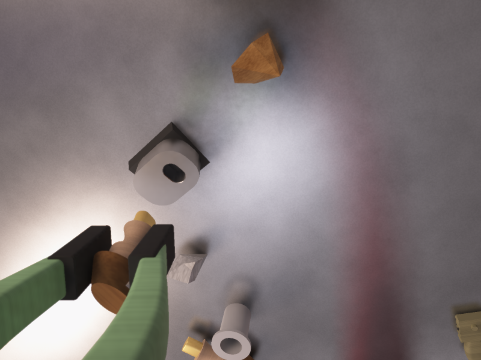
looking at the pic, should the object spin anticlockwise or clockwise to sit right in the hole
anticlockwise

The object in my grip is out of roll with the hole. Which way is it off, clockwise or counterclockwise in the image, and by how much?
Clockwise, by 12.4°.

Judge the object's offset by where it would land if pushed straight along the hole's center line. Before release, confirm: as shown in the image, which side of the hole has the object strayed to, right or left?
Left

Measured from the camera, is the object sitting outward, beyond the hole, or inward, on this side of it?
Outward

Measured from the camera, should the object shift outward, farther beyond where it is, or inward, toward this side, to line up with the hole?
Inward

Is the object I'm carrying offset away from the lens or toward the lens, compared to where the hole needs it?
It's offset away from the lens.

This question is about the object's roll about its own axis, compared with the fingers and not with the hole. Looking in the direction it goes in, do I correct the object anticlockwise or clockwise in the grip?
clockwise

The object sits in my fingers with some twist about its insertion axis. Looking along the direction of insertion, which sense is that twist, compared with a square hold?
Counterclockwise

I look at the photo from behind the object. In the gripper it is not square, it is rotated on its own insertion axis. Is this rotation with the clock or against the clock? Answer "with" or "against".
against

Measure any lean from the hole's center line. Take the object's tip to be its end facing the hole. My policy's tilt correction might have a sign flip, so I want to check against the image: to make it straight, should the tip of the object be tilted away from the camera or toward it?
The tip should be tilted away from the camera.

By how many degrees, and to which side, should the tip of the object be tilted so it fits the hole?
4.5° to the left
